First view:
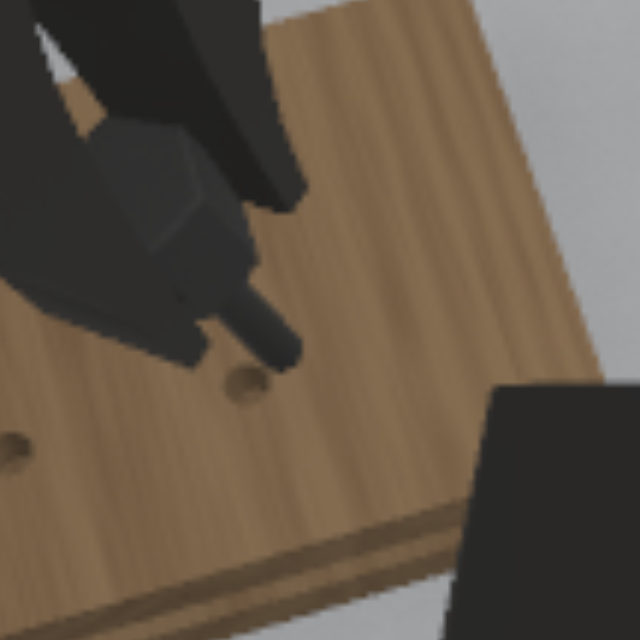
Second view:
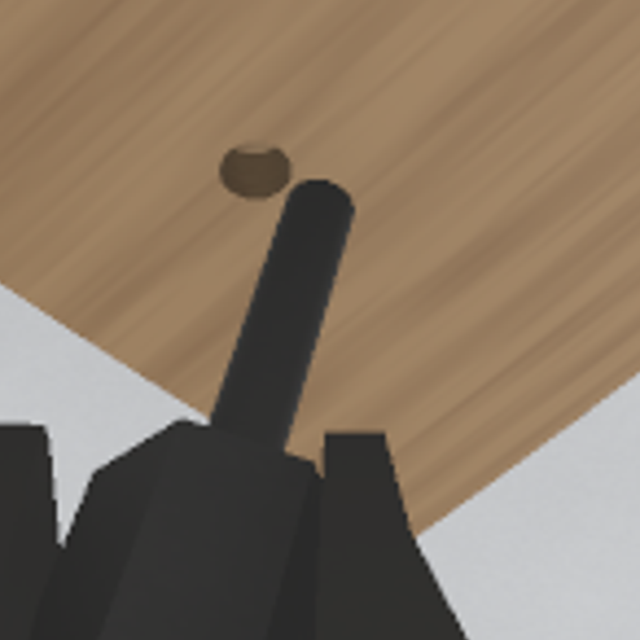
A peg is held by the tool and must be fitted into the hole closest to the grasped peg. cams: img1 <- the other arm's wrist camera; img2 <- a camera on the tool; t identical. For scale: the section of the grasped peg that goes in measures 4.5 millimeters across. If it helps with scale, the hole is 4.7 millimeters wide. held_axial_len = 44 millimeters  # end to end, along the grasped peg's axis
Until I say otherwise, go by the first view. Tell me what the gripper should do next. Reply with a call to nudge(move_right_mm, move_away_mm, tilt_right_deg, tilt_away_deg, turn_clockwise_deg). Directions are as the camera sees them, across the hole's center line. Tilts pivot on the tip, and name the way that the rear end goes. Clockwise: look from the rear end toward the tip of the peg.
nudge(-4.1, -1.5, 11, 8, 0)
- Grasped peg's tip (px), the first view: [281, 350]
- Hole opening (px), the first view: [246, 384]
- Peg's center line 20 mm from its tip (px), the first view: [215, 281]
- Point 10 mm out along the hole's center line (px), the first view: [229, 332]
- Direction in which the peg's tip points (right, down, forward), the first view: [0.16, 0.24, 0.96]
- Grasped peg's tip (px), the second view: [320, 207]
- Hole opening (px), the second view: [255, 171]
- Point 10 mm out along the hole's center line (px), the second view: [259, 270]
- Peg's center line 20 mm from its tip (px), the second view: [253, 414]
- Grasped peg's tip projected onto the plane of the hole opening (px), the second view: [318, 190]
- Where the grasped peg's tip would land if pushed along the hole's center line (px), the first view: [283, 359]
